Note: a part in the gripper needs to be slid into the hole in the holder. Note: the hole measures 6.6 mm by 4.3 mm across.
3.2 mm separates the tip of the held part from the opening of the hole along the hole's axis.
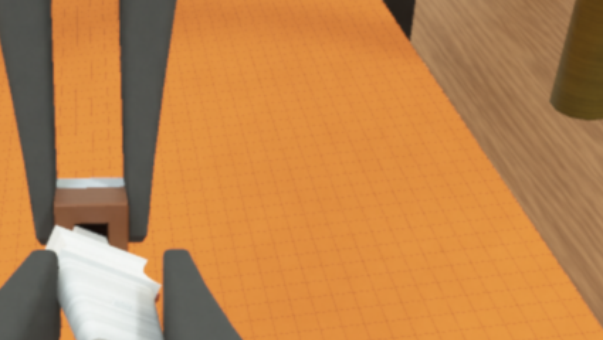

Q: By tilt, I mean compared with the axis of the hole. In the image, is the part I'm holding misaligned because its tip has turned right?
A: No
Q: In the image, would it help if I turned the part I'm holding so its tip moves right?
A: Yes
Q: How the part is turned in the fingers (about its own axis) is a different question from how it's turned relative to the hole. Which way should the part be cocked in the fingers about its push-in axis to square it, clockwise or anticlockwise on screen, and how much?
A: anticlockwise, 25°
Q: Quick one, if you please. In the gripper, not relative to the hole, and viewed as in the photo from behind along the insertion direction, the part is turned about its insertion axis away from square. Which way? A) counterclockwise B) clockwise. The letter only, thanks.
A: B
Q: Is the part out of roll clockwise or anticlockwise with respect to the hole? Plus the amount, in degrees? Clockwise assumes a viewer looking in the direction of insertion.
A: Clockwise, 25°
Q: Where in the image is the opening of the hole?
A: [92, 233]
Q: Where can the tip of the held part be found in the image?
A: [86, 240]
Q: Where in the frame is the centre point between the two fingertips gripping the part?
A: [111, 292]
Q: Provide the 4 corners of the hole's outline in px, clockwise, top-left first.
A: [74, 223], [108, 222], [109, 243], [75, 244]
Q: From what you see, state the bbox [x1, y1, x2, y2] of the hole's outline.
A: [74, 222, 109, 244]
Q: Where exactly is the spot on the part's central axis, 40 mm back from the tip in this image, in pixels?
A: [114, 324]
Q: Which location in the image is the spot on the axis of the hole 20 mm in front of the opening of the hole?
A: [93, 267]
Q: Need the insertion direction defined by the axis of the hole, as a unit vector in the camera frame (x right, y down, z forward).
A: [-0.12, -0.30, 0.95]
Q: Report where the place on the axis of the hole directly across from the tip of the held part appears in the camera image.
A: [92, 238]
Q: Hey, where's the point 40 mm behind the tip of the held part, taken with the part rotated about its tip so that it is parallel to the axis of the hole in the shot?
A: [86, 323]
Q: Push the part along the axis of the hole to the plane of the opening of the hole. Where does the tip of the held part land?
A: [86, 236]
